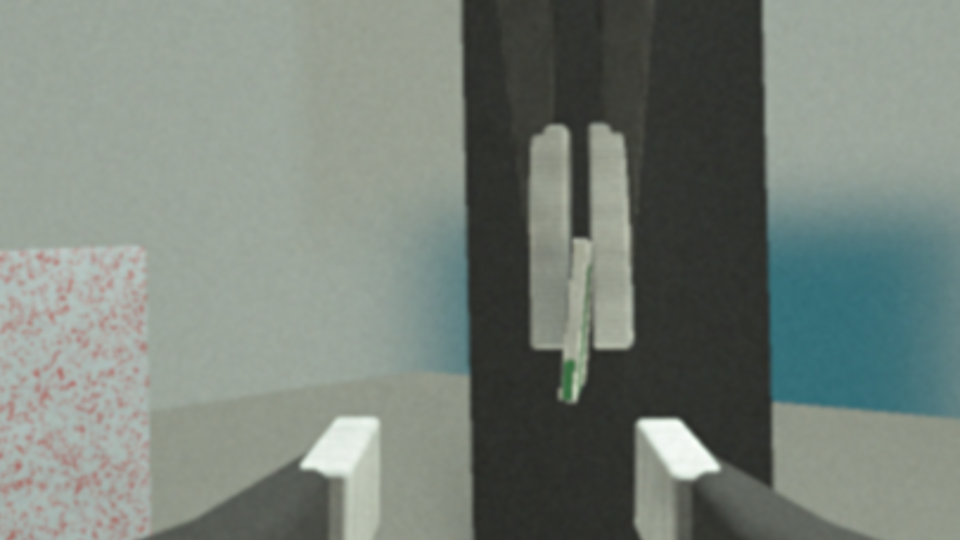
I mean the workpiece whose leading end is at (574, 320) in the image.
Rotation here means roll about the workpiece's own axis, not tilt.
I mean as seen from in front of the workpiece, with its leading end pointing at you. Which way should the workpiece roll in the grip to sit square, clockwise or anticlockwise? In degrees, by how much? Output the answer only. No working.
Anticlockwise, 6°
